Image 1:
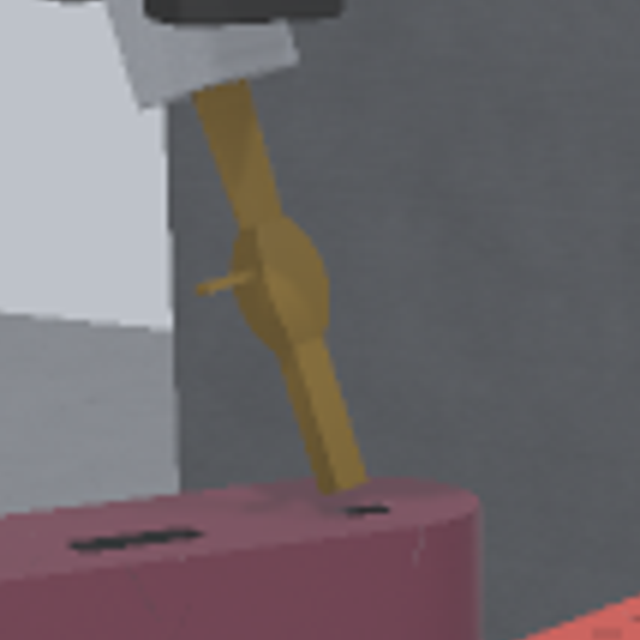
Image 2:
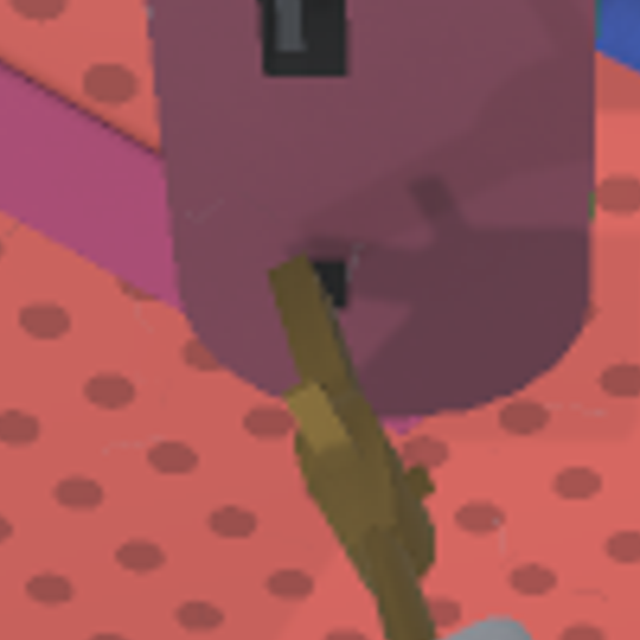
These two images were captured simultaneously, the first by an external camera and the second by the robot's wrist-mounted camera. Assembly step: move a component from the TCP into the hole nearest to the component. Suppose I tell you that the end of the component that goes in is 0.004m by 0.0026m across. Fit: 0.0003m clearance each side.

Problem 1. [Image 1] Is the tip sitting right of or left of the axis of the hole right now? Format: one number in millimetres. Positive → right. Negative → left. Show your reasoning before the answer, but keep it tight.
Tip at (344, 489), hole at (365, 510)
Gap along the axis ≈ 2.5 mm
Pushed straight in, it lands at (345, 515)
Its miss has a component of 20.5 px left
Scale that way ≈ 10.56 px/mm
Offset = 20.5 / 10.56 = 1.9 mm
So: -1.9

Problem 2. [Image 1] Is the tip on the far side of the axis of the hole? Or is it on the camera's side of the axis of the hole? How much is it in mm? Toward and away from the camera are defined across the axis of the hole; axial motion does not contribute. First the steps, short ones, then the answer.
Image 1: tip at (344, 489), hole at (365, 510)
Image 2: tip at (298, 284), hole at (321, 284)
Let g be the gap along the axis, d the offset away from image 1's camera, and s the offset to the right in image 1
s ≈ -1.9 mm
In image 1 it looks 2.0 mm out along the axis: 0.98 g + 0.21 d = 2.0
In image 2 it looks -1.4 mm across the axis (right is positive): 0.94 d - 0.33 s = -1.4
Solving: g = 2.5 mm, d = -2.2 mm
So: 2.2 mm to the camera's side

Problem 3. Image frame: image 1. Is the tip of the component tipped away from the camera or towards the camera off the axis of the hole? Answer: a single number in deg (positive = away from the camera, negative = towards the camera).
-10

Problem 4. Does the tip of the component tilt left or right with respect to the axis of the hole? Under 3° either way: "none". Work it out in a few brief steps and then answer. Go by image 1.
Tip at (344, 489)
30 mm back along its center line: (248, 182)
If it were straight, that would be at (335, 171)
The difference has a component of 87.2 px left
At about 10.75 px/mm, that's 87.2 / 10.75 = 8.1 mm
Its rear end leans asin(8.1 / 30) = 16° that way, so its tip points right
So: right

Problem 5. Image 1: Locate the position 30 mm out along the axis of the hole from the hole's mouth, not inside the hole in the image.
(356, 195)

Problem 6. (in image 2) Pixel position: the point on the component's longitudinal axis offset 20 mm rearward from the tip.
(365, 491)

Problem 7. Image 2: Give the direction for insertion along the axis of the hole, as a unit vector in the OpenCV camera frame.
[0.00, -0.61, 0.80]

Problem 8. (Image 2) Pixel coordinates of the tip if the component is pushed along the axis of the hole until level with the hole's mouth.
(301, 253)
